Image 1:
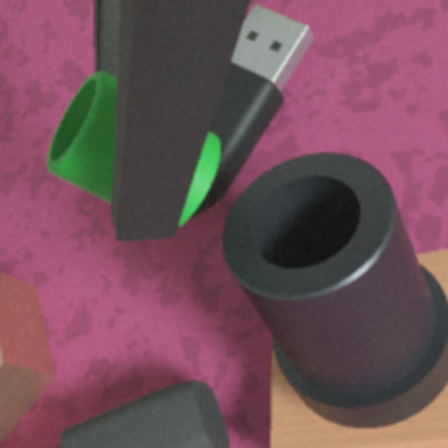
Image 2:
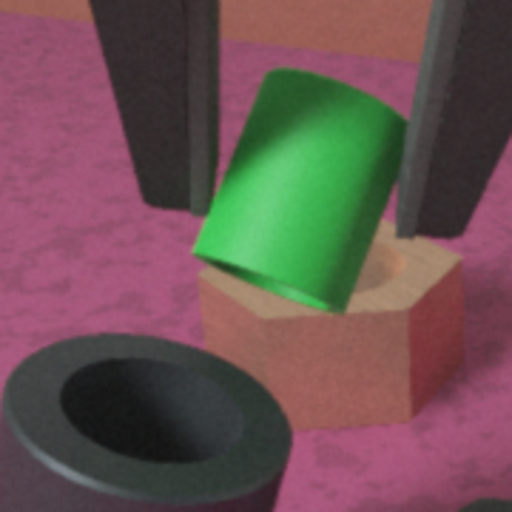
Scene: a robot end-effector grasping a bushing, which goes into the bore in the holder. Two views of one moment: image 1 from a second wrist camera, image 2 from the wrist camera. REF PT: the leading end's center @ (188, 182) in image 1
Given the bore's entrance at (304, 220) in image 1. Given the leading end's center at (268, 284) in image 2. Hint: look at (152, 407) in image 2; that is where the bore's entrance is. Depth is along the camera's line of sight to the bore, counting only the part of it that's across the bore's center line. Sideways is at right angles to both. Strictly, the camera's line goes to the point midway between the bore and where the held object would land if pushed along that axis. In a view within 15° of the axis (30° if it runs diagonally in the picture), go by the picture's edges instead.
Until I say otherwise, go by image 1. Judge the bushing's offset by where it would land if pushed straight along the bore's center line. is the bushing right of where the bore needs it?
no
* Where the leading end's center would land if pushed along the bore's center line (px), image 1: (207, 211)
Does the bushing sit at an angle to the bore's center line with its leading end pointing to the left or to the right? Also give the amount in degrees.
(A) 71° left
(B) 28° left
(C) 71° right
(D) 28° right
D
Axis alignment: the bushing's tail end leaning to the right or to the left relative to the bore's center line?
Left
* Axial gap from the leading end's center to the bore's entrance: 7 mm
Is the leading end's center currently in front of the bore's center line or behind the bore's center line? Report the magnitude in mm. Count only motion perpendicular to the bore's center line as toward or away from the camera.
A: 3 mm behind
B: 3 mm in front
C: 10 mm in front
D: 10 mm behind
D
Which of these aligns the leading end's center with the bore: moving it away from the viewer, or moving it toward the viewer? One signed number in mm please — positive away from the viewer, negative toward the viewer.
-10
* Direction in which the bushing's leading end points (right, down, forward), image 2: [-0.36, 0.93, -0.08]
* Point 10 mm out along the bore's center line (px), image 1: (279, 171)
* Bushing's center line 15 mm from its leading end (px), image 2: (333, 122)
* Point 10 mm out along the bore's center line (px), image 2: (178, 297)
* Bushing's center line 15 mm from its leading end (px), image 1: (86, 127)
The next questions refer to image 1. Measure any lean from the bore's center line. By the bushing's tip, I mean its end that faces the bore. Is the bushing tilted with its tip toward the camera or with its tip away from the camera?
It's tilted 18° with its tip toward the camera.
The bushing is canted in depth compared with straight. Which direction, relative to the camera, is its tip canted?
Toward the camera
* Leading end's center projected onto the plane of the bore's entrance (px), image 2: (251, 349)
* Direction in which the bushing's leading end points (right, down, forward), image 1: [0.82, 0.41, 0.39]
